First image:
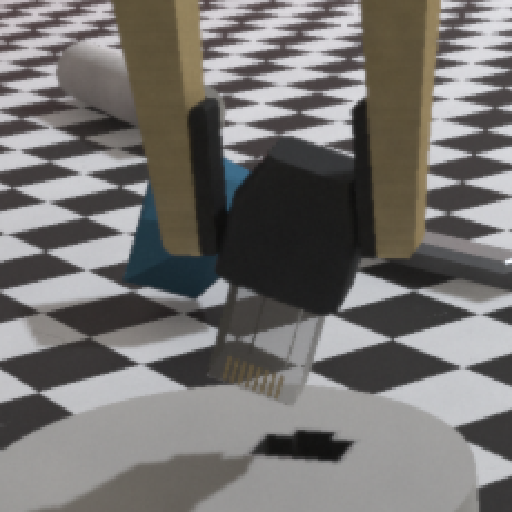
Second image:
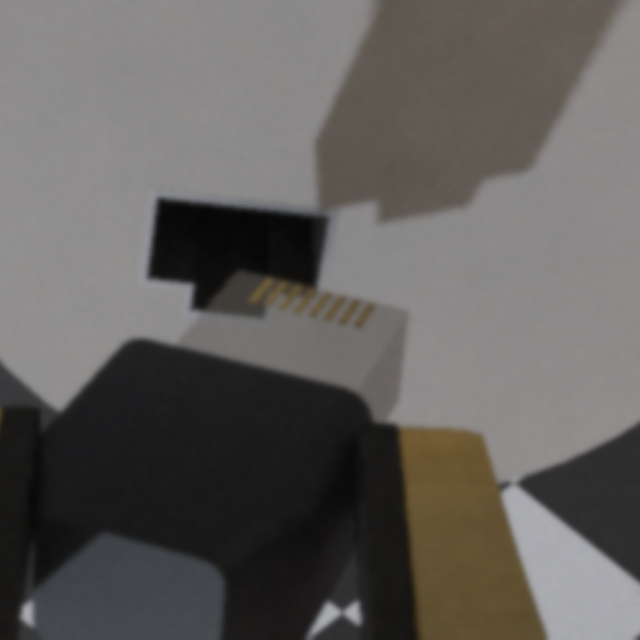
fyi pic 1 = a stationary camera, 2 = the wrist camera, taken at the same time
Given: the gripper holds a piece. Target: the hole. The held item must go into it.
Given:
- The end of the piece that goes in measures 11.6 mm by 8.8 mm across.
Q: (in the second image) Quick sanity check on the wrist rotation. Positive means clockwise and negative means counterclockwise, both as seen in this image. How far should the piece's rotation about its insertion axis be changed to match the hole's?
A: 5°

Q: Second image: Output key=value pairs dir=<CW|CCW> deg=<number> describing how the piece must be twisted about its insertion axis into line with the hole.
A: dir=CW deg=5

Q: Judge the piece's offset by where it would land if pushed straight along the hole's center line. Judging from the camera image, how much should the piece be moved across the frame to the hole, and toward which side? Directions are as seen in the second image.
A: 5 mm toward the left

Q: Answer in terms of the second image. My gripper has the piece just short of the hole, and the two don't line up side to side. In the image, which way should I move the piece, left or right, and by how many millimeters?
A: Left, 5 mm

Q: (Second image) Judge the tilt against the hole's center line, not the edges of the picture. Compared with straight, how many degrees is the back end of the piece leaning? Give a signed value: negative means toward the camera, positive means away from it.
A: -10°

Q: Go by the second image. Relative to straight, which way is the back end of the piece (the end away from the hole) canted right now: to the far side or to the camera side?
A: Camera side

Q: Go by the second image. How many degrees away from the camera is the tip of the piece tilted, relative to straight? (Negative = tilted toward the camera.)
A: 10°

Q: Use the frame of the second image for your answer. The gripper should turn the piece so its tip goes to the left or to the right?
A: So the tip goes to the left.

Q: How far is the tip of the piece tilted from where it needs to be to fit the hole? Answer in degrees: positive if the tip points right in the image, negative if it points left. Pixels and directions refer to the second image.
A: +19°

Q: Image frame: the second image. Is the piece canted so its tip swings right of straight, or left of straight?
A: Right

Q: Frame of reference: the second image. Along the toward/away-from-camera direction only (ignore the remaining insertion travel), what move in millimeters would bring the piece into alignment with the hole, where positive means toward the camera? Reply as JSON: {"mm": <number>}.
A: {"mm": 1}

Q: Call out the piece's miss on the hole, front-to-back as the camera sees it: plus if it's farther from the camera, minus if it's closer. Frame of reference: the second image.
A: +1 mm
